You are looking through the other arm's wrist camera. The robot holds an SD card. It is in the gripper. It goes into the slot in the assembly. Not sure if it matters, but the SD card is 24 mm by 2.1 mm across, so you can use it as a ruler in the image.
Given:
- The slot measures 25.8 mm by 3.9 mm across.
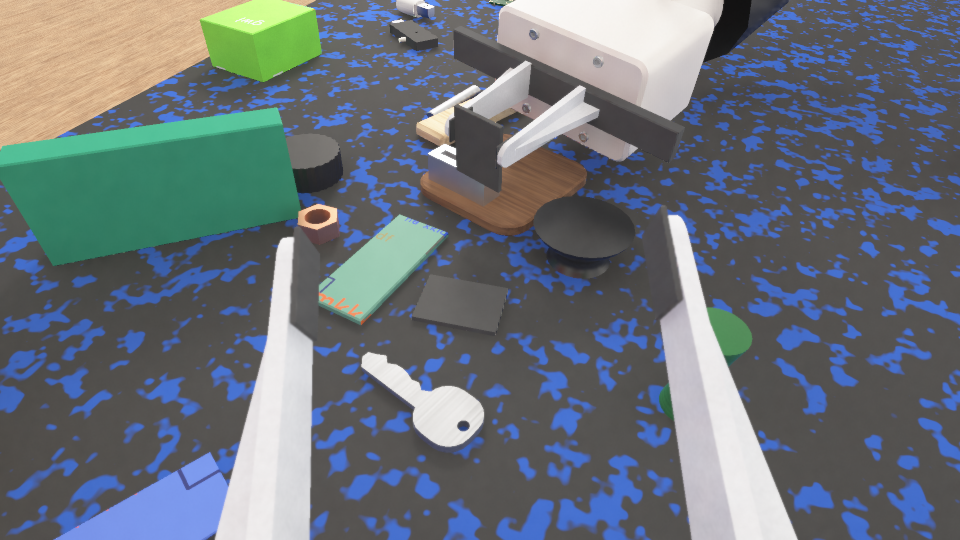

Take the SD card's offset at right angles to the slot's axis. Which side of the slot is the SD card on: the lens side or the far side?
the lens side
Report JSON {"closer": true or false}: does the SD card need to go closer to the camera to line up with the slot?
{"closer": false}
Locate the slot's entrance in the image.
(463, 161)
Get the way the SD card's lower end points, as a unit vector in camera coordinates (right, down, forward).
[0.00, 0.68, 0.74]
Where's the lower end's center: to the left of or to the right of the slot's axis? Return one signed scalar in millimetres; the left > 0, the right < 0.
-7
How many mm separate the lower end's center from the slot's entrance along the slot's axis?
1 mm
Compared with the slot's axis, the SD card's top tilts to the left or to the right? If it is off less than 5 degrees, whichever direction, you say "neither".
neither
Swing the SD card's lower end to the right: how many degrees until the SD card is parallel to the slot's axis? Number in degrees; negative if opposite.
-2
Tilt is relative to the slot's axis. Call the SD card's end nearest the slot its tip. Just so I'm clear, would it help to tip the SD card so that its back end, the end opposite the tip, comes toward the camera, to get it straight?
No
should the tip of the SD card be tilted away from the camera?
no
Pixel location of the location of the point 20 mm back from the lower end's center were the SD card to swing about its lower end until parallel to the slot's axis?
(479, 138)
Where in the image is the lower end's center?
(478, 180)
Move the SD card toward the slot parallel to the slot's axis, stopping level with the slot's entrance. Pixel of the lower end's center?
(478, 181)
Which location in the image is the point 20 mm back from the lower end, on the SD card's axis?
(478, 141)
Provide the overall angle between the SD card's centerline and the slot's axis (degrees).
6
